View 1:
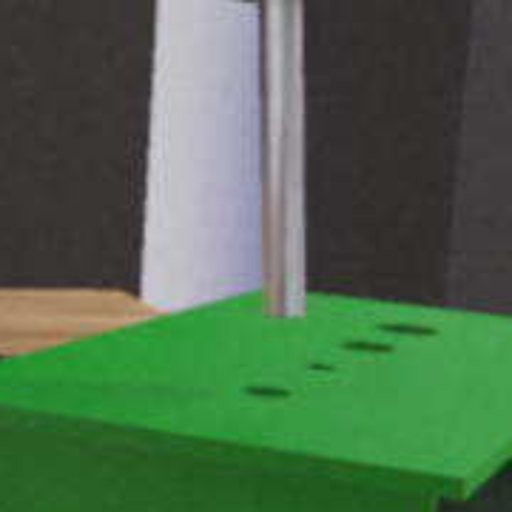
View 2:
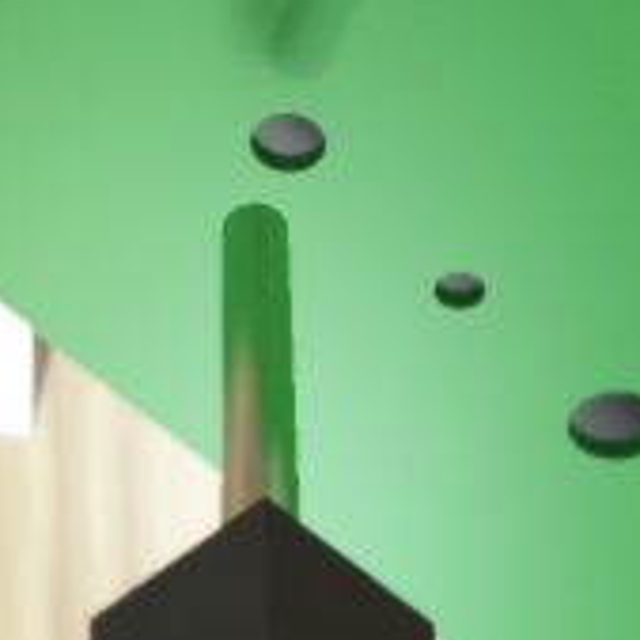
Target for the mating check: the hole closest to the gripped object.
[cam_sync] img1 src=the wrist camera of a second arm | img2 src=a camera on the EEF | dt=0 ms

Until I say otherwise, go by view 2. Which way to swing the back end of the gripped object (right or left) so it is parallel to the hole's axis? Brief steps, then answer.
Tip at [255, 227]
30 mm back along its center line: [260, 560]
If it were straight, that would be at [219, 582]
The difference has a component of 38.7 px right
At about 17.97 px/mm, that's 38.7 / 17.97 = 2.2 mm
Its back end leans asin(2.2 / 30) = 4° that way, so its tip points left
Final answer: left
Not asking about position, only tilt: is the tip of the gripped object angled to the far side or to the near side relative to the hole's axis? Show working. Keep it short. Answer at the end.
If it were straight, the gripped object would be seen about 41° from end-on
It's seen about 38° from end-on
Its back end leans 41 - 38 = 3° to the near side, so its tip points to the far side
Final answer: far side
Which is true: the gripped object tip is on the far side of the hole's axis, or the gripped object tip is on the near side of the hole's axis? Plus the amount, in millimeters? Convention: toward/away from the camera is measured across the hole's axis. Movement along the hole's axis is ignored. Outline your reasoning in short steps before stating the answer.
View 2: tip at [255, 227], hole at [288, 143]
View 1: tip at [284, 316], hole at [266, 392]
Let g be the gap along the axis, d the offset away from view 2's camera, and s the offset to the right in view 2
s ≈ -1.8 mm
In view 2 it looks 6.0 mm out along the axis: 0.63 g + 0.78 d + 0.01 s = 6.0
In view 1 it looks 8.3 mm out along the axis: 0.98 g + 0.07 d + 0.18 s = 8.3
Solving: g = 8.8 mm, d = 0.6 mm
Final answer: far side, 0.6 mm
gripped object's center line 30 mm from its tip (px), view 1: [280, 31]
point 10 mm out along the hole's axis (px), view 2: [280, 235]
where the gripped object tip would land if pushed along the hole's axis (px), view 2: [263, 148]
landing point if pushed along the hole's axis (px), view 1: [278, 395]
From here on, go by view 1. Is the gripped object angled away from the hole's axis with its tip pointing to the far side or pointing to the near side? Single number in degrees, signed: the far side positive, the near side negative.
-2
